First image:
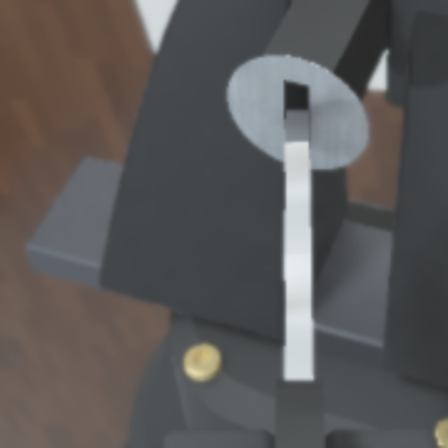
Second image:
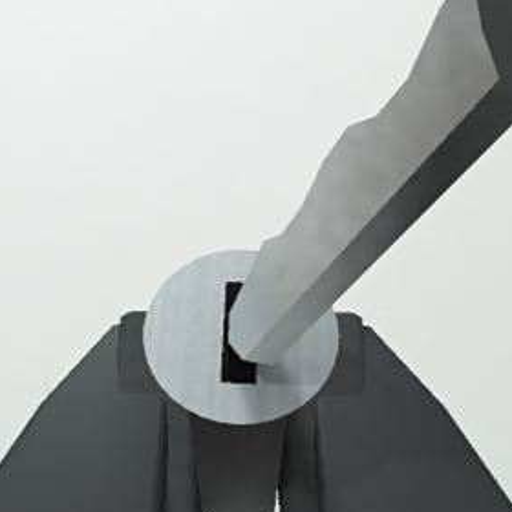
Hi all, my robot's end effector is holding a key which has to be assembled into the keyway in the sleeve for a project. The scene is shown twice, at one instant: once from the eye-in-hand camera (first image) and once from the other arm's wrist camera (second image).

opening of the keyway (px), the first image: (297, 114)
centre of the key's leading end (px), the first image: (297, 119)
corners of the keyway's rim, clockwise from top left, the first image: (283, 79), (310, 85), (309, 148), (285, 142)
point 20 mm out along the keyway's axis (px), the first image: (209, 285)
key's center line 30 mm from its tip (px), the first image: (299, 416)
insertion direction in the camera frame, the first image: [0.37, -0.76, 0.54]
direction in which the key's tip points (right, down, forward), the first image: [0.02, -0.81, 0.59]
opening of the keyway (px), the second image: (240, 331)
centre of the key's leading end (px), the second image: (242, 330)
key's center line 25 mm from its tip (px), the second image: (444, 92)
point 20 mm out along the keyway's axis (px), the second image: (240, 140)
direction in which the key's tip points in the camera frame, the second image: [-0.31, 0.51, 0.80]
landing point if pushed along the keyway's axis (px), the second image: (242, 333)
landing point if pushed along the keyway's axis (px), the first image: (298, 116)
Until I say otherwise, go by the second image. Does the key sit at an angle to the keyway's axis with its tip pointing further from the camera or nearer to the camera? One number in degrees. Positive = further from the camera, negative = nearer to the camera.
1
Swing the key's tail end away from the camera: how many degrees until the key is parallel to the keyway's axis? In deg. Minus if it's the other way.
1
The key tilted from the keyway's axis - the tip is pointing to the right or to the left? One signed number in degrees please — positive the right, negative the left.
-21
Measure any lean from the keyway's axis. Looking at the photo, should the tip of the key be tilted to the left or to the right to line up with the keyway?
To the right.
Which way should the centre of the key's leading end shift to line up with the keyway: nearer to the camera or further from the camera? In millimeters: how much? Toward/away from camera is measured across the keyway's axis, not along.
further, 0.1 mm
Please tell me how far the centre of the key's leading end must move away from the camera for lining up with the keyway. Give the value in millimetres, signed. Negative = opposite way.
0.1
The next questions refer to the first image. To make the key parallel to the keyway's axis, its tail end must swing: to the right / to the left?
left
